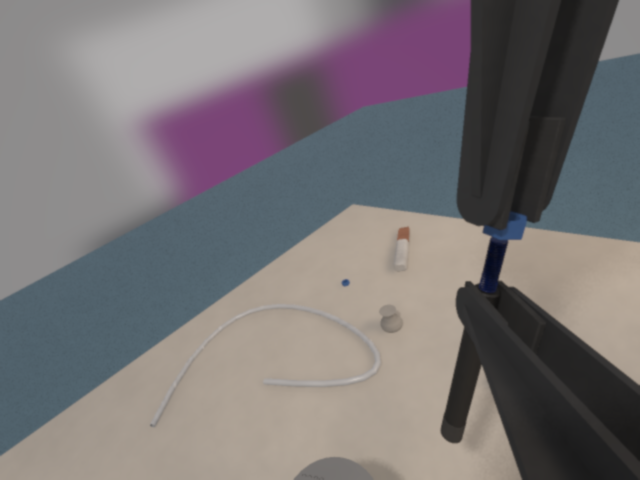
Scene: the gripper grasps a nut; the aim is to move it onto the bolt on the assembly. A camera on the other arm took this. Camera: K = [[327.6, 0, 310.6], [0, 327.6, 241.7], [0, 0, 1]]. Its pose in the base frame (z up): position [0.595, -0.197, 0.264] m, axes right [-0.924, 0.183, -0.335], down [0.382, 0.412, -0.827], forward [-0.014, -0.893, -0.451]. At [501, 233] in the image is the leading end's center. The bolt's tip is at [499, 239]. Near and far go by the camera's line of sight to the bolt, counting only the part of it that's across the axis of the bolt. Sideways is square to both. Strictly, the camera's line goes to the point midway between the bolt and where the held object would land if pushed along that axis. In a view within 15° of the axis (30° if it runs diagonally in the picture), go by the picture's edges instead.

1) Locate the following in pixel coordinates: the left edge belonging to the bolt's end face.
[490, 237]

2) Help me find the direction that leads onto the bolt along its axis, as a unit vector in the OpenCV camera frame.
[0.02, 0.91, 0.42]

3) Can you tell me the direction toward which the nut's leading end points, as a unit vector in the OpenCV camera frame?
[0.01, 0.90, 0.43]

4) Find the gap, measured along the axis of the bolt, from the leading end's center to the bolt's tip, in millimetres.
11.2 mm

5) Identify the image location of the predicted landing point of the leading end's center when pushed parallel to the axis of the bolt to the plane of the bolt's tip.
[493, 268]

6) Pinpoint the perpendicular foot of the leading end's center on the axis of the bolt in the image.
[506, 209]

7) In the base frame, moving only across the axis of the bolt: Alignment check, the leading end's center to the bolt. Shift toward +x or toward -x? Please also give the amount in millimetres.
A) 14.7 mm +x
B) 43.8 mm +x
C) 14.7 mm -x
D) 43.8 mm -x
C

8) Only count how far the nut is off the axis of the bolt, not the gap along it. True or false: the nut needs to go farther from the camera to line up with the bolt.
True

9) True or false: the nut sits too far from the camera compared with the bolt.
False

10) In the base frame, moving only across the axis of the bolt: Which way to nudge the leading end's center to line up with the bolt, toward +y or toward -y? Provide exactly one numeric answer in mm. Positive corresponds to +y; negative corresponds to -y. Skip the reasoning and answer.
-17.3

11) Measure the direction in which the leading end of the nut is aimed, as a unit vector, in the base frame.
[0.33, -0.01, -0.95]

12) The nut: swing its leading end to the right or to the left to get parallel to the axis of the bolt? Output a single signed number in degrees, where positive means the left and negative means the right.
0

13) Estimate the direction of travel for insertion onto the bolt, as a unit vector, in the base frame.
[0.32, 0.00, -0.95]

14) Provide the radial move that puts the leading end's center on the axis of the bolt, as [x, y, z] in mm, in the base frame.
[-14.7, -17.3, -5.1]
